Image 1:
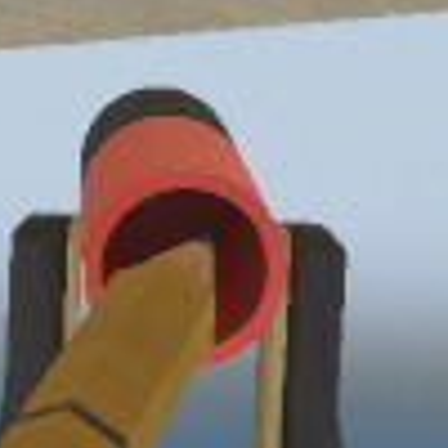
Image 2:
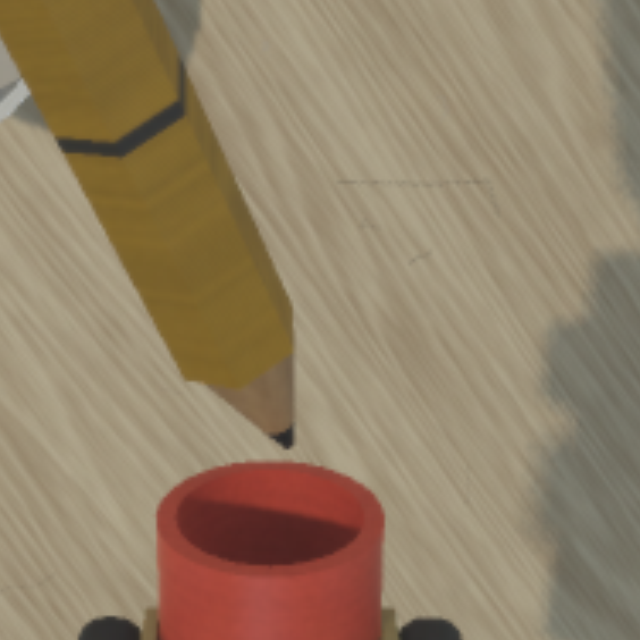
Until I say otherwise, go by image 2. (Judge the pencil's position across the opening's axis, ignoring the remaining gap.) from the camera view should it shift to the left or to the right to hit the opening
to the left
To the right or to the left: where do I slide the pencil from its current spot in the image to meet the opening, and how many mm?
To the left, 1.6 mm
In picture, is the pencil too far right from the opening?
Yes
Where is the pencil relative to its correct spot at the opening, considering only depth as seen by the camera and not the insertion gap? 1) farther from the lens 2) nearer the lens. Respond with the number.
1
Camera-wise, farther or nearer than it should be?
Farther
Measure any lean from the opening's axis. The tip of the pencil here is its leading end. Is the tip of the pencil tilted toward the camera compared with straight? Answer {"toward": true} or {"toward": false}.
{"toward": false}
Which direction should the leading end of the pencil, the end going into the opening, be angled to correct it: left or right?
left
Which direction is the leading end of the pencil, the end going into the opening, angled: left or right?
right
